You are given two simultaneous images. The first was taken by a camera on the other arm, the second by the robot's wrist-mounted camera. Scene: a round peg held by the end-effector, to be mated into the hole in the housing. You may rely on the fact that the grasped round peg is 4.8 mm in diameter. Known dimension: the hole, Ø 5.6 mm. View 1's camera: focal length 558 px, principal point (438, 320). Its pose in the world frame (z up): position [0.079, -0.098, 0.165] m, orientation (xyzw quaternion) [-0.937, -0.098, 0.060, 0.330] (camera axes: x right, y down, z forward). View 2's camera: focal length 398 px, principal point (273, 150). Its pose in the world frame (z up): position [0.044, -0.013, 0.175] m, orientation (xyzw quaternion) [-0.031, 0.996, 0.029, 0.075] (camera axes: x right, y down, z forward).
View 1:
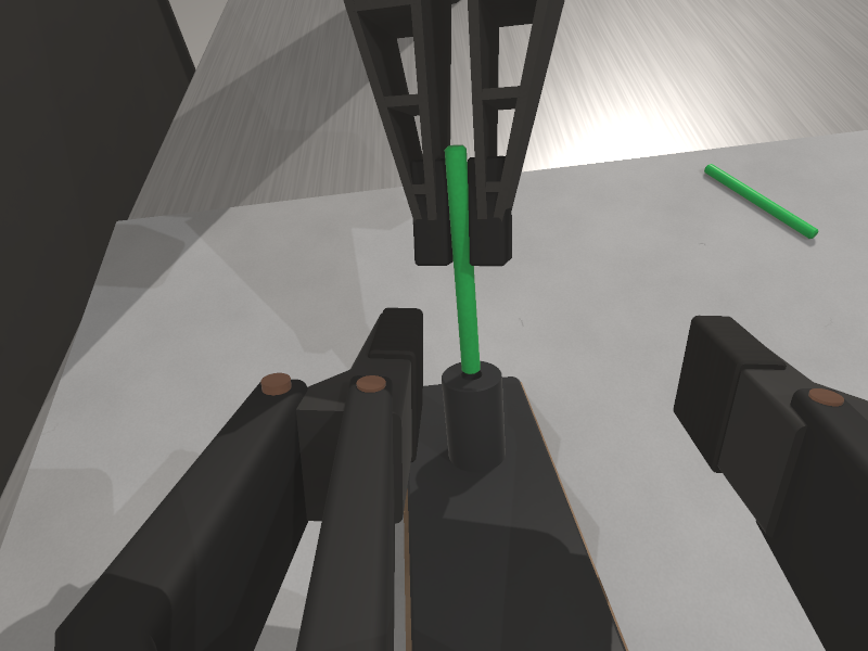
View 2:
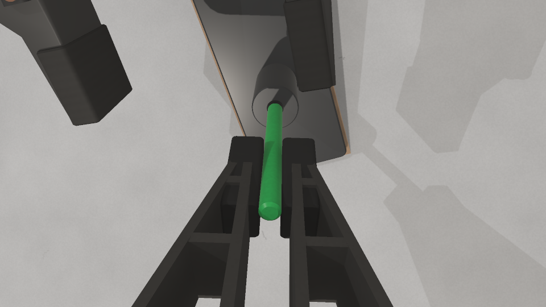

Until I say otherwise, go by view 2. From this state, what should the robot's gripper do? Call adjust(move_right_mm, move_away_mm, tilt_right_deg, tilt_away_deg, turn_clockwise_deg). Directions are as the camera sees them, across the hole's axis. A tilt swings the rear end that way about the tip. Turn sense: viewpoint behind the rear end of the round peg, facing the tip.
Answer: adjust(0.0, 0.0, 0, 0, 0)
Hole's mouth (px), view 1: (471, 374)
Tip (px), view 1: (471, 371)
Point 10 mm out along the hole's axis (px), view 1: (468, 339)
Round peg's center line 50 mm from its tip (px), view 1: (457, 173)
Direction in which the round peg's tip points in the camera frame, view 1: [0.09, 0.90, 0.42]
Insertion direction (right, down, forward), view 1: [0.09, 0.91, 0.41]
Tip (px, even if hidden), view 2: (275, 109)
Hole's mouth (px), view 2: (275, 108)
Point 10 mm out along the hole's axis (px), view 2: (274, 120)
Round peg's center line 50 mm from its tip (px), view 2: (270, 197)
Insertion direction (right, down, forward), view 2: [0.02, -0.48, 0.88]
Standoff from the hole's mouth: 1 mm
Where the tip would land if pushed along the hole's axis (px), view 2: (275, 108)
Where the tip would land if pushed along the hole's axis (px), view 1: (471, 374)
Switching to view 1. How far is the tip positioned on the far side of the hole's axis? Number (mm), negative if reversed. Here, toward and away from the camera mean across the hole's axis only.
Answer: 0
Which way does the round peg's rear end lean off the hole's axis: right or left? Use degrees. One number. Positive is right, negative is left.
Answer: 0
